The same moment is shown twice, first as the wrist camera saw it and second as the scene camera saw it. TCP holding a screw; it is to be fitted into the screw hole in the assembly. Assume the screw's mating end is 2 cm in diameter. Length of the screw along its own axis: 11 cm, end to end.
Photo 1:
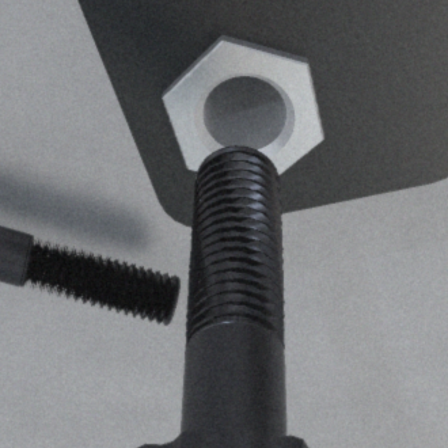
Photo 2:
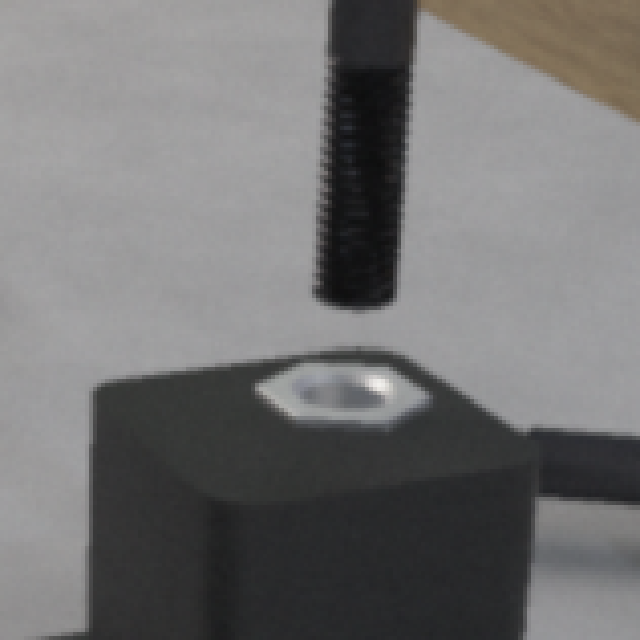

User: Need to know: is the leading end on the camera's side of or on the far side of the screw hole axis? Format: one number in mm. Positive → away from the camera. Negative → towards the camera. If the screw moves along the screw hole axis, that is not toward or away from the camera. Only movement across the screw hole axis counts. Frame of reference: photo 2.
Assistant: +1

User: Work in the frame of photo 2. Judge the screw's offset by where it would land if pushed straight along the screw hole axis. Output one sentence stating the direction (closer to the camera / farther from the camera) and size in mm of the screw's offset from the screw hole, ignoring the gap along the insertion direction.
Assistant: The screw is 1 mm farther from the camera.

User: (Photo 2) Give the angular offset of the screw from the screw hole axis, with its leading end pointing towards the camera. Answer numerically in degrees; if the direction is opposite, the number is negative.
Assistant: -2

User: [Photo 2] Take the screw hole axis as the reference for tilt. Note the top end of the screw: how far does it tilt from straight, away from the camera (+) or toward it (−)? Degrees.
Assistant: -2°

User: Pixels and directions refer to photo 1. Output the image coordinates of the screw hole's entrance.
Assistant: (244, 120)

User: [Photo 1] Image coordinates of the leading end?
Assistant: (237, 181)

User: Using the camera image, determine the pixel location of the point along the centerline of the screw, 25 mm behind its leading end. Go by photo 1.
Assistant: (236, 253)

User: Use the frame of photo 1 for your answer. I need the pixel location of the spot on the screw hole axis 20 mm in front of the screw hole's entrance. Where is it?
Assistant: (244, 173)

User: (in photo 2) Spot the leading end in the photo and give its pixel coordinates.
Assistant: (354, 296)

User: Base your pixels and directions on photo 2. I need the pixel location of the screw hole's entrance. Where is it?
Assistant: (343, 390)

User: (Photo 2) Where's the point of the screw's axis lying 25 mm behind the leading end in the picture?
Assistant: (361, 190)

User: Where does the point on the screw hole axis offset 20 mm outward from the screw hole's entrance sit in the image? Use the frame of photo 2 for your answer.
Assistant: (348, 307)

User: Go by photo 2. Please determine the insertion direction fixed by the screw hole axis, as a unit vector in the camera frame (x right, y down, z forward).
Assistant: [-0.02, 0.92, 0.40]

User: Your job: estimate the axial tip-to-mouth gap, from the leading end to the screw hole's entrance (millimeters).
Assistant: 22

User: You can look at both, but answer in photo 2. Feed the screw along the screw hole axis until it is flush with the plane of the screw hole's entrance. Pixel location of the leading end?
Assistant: (348, 389)

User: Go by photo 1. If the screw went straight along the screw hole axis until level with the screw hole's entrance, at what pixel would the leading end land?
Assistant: (238, 122)

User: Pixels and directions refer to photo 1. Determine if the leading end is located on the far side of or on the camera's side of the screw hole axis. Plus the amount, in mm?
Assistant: 1 mm to the far side

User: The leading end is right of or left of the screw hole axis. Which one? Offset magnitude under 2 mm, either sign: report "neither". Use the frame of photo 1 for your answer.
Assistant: neither

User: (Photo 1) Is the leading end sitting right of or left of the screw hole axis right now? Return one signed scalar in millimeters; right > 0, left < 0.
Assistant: -1
